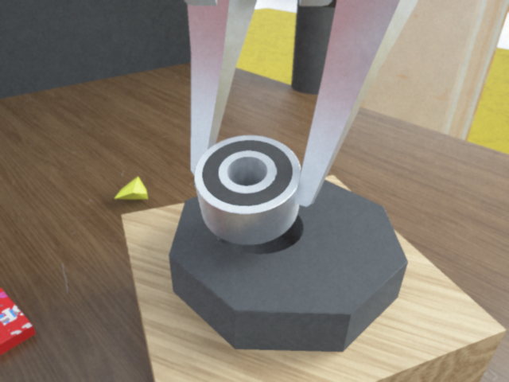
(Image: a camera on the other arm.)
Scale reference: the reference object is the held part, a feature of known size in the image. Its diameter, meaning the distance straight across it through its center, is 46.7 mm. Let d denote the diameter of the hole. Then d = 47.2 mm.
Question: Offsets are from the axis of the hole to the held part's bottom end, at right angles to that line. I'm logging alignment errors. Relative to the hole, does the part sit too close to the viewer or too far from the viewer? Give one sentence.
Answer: It sits too close to the viewer.
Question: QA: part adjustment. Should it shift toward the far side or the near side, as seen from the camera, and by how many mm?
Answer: Far side, 9.7 mm
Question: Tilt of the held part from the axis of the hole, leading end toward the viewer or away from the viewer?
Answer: away
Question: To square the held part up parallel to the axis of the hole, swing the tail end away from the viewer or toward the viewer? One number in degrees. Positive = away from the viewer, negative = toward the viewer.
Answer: 18
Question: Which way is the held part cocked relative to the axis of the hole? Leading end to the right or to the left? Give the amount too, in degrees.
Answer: 3 degrees right
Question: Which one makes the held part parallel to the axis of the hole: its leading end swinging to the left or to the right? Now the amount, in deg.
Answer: 3 degrees left
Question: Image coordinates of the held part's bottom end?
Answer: (249, 203)
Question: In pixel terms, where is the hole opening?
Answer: (258, 224)
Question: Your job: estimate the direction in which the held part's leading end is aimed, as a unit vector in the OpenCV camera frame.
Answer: [0.03, 0.64, 0.77]
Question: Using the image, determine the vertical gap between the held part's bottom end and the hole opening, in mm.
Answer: 19.1
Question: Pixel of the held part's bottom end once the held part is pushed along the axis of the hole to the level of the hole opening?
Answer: (249, 235)
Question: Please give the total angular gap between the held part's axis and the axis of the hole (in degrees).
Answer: 18
